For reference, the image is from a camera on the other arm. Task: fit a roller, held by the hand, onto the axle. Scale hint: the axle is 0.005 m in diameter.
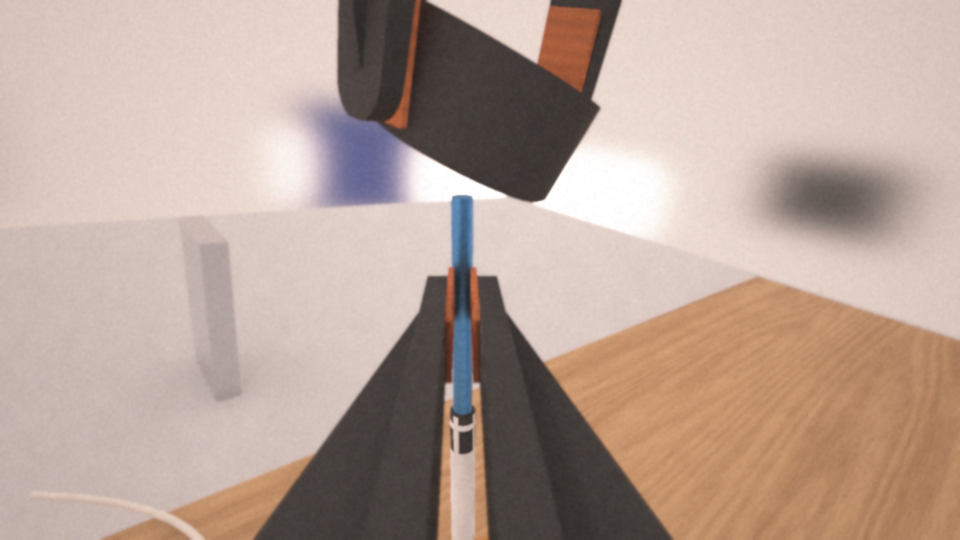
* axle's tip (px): (462, 196)
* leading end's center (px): (456, 151)
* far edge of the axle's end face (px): (462, 193)
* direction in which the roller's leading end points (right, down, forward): [-0.47, 0.81, 0.35]
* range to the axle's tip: 10.4 cm
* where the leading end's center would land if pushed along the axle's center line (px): (457, 197)
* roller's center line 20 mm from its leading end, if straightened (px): (456, 46)
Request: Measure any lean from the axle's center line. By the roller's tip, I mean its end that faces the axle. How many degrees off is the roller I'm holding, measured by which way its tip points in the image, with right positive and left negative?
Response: -27°
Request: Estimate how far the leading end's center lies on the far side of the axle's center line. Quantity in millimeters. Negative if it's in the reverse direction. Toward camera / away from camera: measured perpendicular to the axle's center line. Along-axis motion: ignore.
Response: -1.0
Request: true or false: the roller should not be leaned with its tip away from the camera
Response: true
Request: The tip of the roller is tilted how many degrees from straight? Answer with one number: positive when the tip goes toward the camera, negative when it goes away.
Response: -3°
